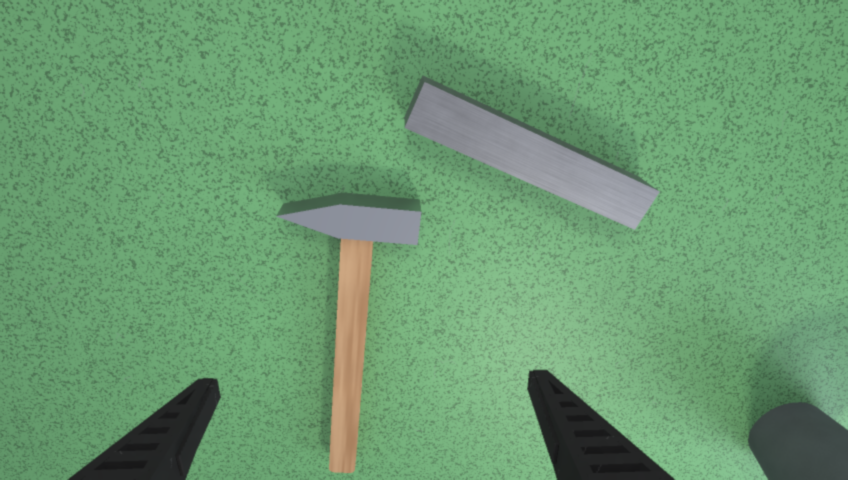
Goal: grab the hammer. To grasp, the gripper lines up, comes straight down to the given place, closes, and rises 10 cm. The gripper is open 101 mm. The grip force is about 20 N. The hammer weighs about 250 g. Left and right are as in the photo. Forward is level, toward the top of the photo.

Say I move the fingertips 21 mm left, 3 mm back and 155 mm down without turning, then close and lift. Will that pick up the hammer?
Yes.

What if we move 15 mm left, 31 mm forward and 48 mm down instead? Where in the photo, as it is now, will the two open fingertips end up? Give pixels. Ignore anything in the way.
(206, 239) and (469, 235)

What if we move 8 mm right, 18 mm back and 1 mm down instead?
(253, 427) and (547, 419)
